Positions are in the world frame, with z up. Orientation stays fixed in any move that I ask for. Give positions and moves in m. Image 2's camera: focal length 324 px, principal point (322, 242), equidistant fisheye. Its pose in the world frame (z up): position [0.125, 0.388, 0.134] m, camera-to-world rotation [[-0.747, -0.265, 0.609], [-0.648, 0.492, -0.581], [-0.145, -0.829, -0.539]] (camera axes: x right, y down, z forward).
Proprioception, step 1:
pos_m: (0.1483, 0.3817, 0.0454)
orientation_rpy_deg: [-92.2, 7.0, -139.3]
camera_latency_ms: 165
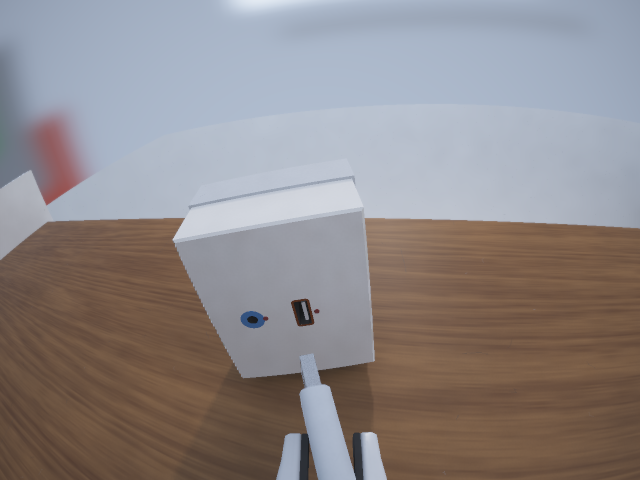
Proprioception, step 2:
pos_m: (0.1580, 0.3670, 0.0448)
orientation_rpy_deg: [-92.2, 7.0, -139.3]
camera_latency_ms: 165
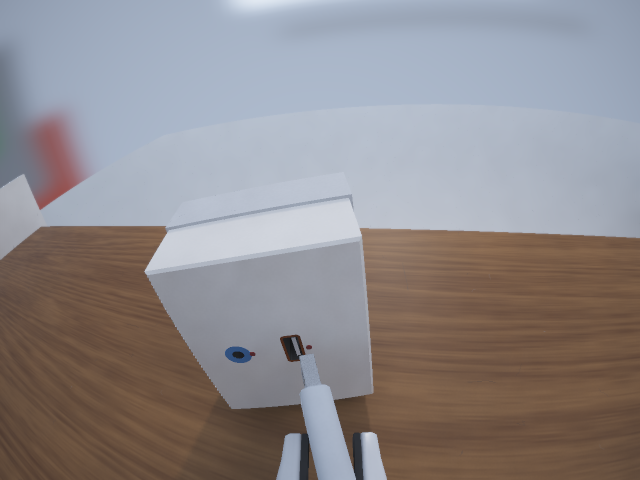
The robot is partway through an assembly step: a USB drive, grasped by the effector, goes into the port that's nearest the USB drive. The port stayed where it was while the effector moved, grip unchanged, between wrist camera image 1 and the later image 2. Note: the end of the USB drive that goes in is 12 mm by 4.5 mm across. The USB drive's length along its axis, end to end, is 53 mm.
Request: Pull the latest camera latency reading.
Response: 165 ms
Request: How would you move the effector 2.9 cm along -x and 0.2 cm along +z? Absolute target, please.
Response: (0.1290, 0.3670, 0.0468)
